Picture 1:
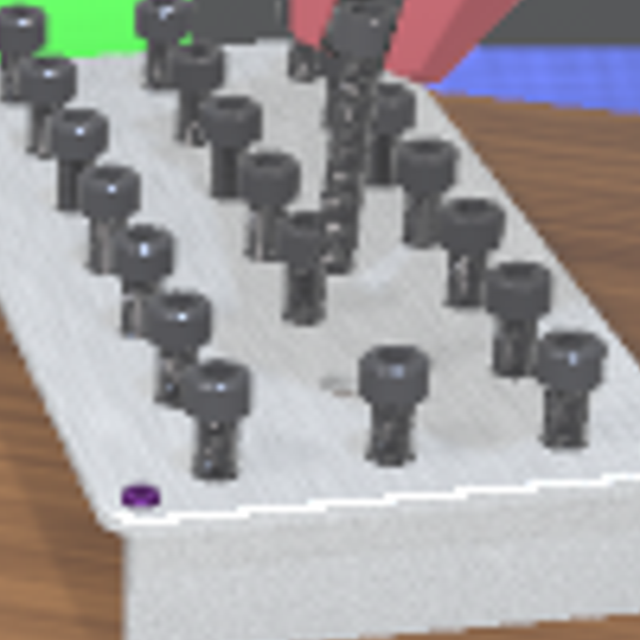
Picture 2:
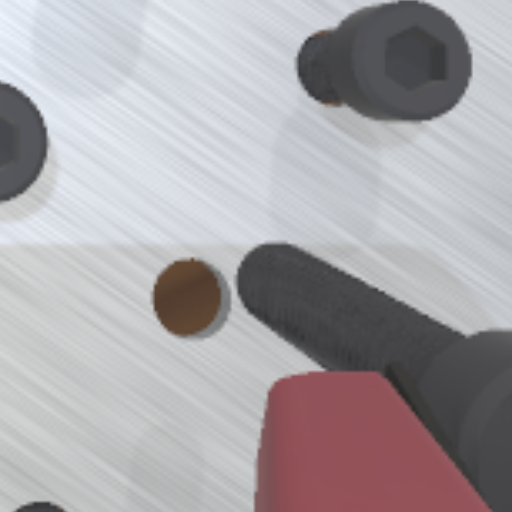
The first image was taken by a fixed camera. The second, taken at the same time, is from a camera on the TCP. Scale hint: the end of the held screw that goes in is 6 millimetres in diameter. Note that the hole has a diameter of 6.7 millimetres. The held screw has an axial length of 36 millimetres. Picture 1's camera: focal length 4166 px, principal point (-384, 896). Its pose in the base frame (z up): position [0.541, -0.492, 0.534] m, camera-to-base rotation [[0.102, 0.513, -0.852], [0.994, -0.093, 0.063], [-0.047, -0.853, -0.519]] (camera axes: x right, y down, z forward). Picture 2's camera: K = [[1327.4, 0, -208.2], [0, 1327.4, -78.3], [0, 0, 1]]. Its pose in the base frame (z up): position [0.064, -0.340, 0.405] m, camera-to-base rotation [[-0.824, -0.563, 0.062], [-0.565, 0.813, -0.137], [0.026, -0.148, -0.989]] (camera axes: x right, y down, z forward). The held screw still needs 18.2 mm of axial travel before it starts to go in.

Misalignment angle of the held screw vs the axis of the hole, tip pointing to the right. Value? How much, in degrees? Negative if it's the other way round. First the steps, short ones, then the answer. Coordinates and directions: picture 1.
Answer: Tip at (332, 267)
30 mm back along its center line: (362, 52)
If it were straight, that would be at (342, 55)
The difference has a component of 20.3 px to the right
At about 7.69 px/mm, that's 20.3 / 7.69 = 2.6 mm
Its tail end leans asin(2.6 / 30) = 5° that way, so its tip points to the left
Final answer: -5
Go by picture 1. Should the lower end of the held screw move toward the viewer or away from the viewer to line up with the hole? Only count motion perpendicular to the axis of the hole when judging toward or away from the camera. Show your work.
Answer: Picture 1: tip at (332, 267), hole at (345, 383)
Picture 2: tip at (275, 282), hole at (192, 299)
Let g be the gap along the axis, d the offset away from picture 1's camera, and s the offset to the right in picture 1
s ≈ -2.4 mm
In picture 1 it looks 15.5 mm out along the axis: 0.91 g + 0.41 d = 15.5
In picture 2 it looks 4.9 mm out along the axis: 0.33 g + 0.84 d - 0.44 s = 4.9
Solving: g = 18.2 mm, d = -2.6 mm
Final answer: away
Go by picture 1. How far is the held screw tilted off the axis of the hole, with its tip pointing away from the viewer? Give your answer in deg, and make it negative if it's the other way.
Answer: -4
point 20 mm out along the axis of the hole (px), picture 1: (352, 248)
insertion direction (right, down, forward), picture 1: [0.05, 0.85, 0.52]
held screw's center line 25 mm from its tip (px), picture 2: (448, 390)
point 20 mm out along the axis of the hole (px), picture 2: (285, 337)
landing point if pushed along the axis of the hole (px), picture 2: (192, 256)
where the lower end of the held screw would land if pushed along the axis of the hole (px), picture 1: (327, 391)
